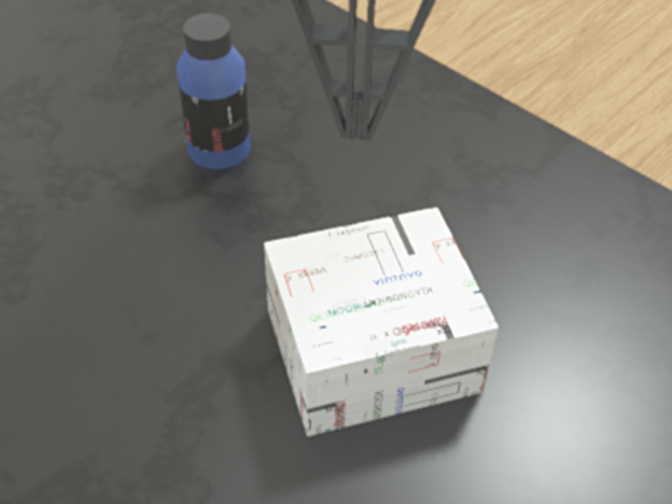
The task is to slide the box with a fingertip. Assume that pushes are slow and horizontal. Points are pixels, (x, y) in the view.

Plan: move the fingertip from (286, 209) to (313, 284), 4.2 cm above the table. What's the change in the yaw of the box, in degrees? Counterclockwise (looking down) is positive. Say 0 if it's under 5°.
14

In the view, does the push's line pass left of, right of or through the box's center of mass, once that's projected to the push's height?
Left of it

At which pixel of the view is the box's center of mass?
(374, 318)

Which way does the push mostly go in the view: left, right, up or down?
down
